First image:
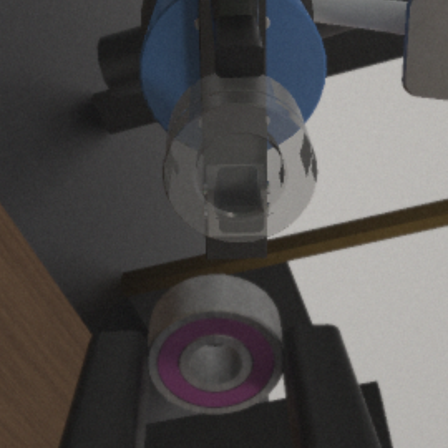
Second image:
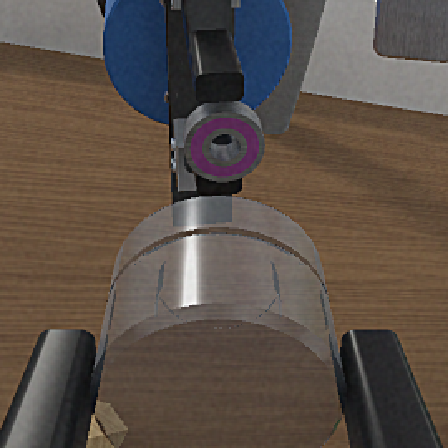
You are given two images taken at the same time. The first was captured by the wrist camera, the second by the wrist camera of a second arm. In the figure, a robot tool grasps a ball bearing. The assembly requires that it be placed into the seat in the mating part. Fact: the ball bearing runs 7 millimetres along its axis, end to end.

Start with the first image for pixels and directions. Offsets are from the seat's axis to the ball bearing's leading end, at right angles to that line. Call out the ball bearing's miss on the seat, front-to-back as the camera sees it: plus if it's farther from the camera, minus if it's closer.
-1.8 mm
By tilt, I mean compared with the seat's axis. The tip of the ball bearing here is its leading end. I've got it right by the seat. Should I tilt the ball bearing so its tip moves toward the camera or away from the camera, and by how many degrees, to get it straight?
Tip away from the camera, 4°
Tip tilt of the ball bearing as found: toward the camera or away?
As found, the tip is tilted 4° toward the camera.
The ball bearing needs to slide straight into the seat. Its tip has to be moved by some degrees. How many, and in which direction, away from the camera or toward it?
4 degrees, away from the camera.
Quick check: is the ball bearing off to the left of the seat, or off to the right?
It's off to the left.
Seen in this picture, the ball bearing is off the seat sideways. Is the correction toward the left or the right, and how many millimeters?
Toward the right, 6.1 mm
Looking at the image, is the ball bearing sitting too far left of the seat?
Yes
